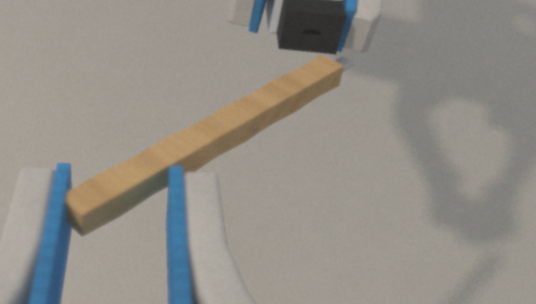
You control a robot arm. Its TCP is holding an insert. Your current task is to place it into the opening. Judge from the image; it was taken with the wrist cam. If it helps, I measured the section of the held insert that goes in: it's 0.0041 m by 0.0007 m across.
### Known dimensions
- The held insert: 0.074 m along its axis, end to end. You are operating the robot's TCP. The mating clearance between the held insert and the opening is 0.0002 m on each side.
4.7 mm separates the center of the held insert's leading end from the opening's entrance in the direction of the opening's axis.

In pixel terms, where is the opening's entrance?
(311, 32)
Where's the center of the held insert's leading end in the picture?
(347, 60)
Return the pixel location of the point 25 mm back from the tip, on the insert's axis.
(274, 101)
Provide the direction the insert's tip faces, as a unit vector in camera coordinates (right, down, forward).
[0.72, -0.38, 0.57]
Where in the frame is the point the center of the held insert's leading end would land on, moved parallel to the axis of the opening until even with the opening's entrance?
(344, 49)
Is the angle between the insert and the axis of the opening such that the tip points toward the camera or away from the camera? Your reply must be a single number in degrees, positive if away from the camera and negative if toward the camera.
21
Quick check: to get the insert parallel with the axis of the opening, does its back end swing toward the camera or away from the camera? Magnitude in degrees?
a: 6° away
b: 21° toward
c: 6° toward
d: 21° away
d
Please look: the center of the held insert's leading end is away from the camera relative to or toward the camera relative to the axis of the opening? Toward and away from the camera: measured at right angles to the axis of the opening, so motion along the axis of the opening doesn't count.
away
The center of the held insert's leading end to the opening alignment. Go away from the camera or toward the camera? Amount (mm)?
6.2 mm toward
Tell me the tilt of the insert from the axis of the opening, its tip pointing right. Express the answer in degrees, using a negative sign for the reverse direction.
38
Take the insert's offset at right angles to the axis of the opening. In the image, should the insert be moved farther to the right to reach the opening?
No
